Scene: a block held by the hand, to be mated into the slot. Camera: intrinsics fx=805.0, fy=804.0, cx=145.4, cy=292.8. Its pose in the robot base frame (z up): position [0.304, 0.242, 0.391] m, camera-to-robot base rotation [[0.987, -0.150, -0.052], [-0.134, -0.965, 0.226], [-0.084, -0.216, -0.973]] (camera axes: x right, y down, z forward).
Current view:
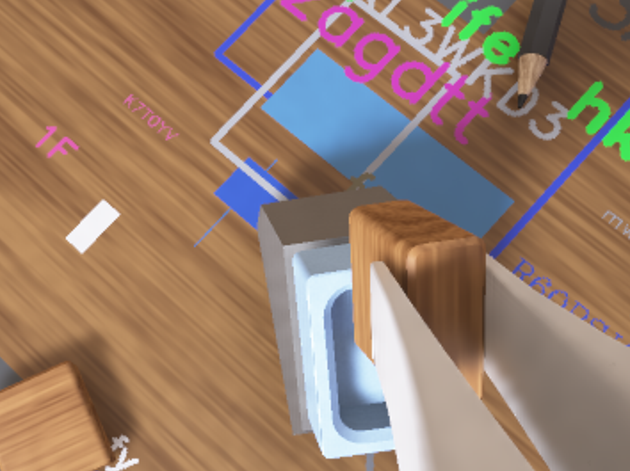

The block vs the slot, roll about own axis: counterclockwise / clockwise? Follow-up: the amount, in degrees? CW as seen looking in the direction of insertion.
clockwise, 2°
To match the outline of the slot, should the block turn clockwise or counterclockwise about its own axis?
counterclockwise
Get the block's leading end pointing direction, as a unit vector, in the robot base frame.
[-0.08, 0.53, -0.85]
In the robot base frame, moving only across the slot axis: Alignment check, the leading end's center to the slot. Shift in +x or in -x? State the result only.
+x
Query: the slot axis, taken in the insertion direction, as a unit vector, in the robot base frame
[0.00, 0.56, -0.83]
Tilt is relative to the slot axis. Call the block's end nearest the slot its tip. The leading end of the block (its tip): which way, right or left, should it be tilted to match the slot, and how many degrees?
Right, 4°
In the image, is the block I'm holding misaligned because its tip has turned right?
No
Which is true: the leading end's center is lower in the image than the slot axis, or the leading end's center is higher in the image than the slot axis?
higher
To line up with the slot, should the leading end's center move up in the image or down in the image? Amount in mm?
down, 23.6 mm
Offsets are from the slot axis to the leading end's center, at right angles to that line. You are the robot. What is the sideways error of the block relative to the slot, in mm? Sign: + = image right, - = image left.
-5.0 mm
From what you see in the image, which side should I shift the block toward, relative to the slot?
The right
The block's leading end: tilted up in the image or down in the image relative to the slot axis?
down
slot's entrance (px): [380, 363]
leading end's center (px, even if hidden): [382, 274]
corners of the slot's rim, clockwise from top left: [331, 295], [421, 281], [426, 427], [343, 438]
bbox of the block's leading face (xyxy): [352, 202, 410, 342]
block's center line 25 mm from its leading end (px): [438, 320]
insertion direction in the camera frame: [-0.01, -0.36, 0.93]
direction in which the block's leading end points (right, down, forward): [-0.08, -0.31, 0.95]
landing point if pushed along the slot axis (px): [367, 257]
